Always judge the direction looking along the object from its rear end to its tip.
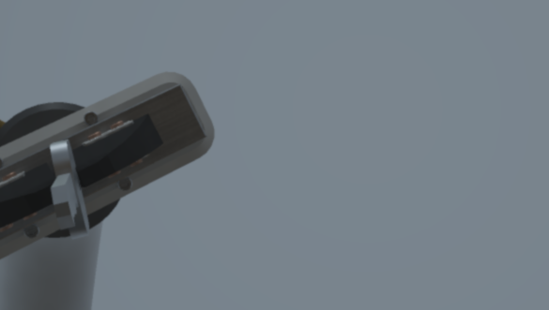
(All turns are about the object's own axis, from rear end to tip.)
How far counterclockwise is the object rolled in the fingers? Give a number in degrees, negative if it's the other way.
14
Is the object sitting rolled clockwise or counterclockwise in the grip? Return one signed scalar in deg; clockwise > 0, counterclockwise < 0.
-14
